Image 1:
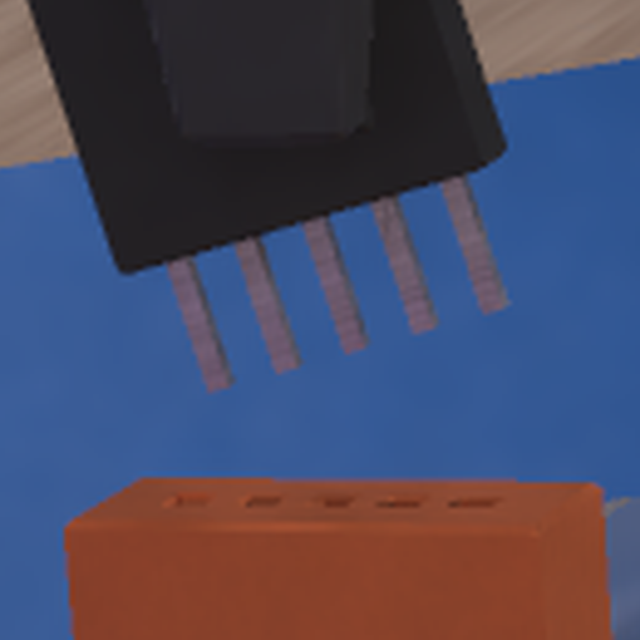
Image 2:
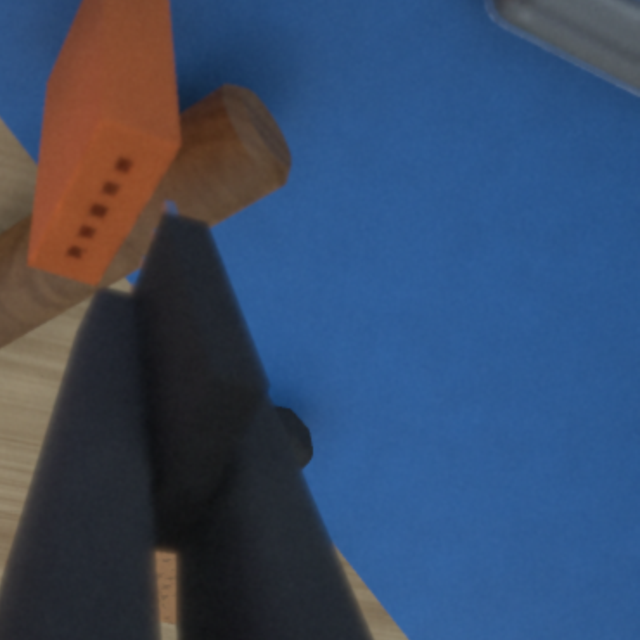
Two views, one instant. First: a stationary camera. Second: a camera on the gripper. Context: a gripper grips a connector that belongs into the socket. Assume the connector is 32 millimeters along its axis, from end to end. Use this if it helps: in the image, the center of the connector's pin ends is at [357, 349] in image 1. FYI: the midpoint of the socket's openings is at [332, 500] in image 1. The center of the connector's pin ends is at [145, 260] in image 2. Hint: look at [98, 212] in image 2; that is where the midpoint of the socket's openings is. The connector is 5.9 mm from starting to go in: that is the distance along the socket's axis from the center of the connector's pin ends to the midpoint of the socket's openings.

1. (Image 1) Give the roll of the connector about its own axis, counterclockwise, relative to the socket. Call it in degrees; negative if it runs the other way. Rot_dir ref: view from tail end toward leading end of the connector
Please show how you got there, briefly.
Across its leading end, its midline runs from [211, 391] to [506, 306]
Matched to the socket, that would run from [216, 388] to [502, 308]
So it's rolled about 5° counterclockwise
So: 5

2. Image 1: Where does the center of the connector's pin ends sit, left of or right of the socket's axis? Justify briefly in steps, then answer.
Leading end at [357, 349], socket at [332, 500]
Gap along the axis ≈ 5.9 mm
Pushed straight in, it lands at [367, 472]
Its miss has a component of 36.7 px right
Scale that way ≈ 21.57 px/mm
Offset = 36.7 / 21.57 = 1.7 mm
So: right

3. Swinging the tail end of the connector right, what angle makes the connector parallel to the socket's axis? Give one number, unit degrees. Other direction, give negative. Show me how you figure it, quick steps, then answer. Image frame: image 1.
Leading end at [357, 349]
10 mm back along its center line: [290, 144]
If it were straight, that would be at [342, 136]
The difference has a component of 51.9 px left
At about 21.66 px/mm, that's 51.9 / 21.66 = 2.4 mm
Its tail end leans asin(2.4 / 10) = 14° that way, so its leading end points right
So: 14

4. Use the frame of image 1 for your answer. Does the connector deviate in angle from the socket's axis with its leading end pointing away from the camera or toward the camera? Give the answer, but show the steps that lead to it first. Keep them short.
If it were straight, the connector would be seen about 79° from end-on
It's seen about 84° from end-on
Its tail end leans 84 - 79 = 5° away from the camera, so its leading end points toward the camera
So: toward

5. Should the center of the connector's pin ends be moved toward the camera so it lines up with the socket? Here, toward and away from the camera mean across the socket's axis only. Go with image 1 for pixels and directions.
yes

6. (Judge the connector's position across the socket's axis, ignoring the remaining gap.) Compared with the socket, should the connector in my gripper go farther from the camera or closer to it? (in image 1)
It should go closer to the camera.
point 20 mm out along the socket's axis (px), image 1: [299, 68]
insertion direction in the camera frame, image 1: [0.07, 0.96, 0.27]
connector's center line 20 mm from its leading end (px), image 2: [172, 373]
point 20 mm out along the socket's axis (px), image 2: [94, 348]
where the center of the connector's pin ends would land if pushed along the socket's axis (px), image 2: [144, 224]

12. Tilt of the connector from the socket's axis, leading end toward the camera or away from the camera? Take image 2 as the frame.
away

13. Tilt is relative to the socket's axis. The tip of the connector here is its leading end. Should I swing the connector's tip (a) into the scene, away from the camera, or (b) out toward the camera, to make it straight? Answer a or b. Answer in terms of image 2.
b

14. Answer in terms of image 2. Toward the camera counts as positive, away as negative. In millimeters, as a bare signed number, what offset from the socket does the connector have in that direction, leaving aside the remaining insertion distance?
-1.9

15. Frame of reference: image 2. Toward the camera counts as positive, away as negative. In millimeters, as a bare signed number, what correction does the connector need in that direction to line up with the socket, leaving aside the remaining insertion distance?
1.9
